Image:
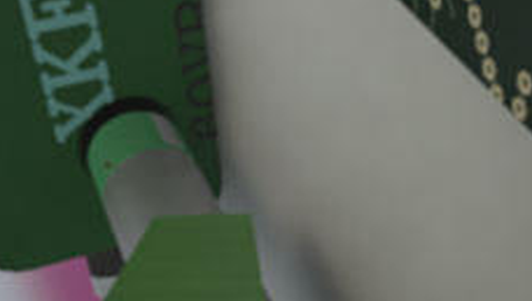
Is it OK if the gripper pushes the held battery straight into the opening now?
Yes. It's lined up and straight, so guide it straight in.
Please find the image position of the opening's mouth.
(131, 143)
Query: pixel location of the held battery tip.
(135, 152)
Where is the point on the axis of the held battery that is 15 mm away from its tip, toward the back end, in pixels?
(156, 197)
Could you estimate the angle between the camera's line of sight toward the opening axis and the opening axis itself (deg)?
34°
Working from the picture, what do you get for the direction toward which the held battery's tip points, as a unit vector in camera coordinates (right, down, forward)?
[-0.38, -0.61, 0.70]
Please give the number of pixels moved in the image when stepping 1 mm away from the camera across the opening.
4.3
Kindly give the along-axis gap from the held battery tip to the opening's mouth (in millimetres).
3.4 mm
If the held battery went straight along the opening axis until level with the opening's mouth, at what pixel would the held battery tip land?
(131, 143)
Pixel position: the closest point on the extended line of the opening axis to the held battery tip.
(136, 152)
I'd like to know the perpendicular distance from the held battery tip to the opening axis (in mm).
0.0 mm
